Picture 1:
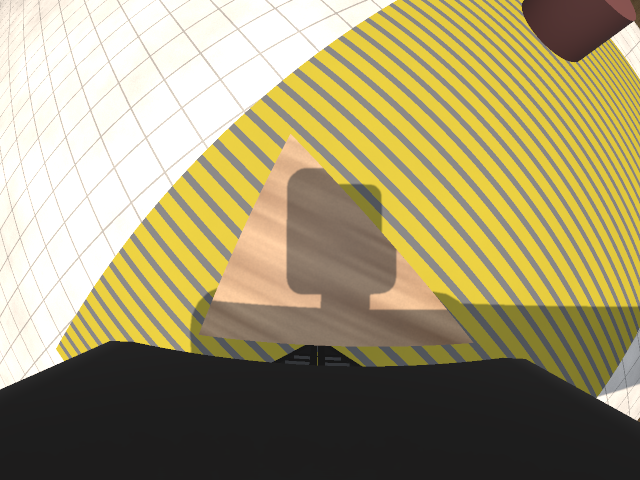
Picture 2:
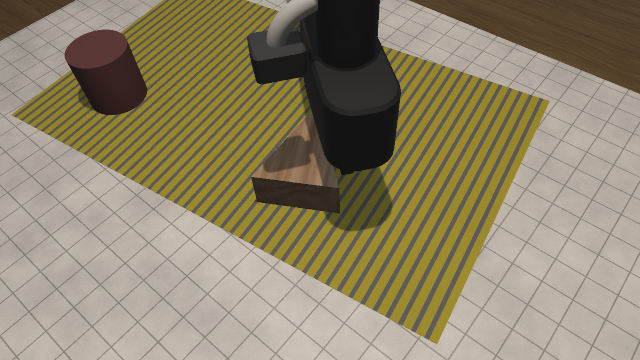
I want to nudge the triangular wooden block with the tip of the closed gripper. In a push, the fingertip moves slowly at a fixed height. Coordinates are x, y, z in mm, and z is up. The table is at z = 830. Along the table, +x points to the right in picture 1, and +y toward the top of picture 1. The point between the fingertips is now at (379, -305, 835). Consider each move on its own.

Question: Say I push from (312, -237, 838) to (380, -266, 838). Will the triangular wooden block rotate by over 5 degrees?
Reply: No

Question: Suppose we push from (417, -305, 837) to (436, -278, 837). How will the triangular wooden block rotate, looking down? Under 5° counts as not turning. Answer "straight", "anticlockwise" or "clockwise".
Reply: anticlockwise

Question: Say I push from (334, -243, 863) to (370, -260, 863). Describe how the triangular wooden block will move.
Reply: It slides along with almost no turn.

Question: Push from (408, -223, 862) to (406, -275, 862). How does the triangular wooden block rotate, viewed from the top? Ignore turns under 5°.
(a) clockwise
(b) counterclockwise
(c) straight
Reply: a

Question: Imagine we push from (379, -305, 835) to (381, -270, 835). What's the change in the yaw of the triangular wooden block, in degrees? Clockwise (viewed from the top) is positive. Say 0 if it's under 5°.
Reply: 0

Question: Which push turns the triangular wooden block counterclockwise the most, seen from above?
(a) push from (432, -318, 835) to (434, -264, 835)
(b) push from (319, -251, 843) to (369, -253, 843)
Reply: (a)

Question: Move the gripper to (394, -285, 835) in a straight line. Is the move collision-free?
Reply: No.

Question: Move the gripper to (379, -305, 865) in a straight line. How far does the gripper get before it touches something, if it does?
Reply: All the way

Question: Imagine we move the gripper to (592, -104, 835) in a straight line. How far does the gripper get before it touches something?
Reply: About 15 mm

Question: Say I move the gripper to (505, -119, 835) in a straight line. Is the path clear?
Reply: No
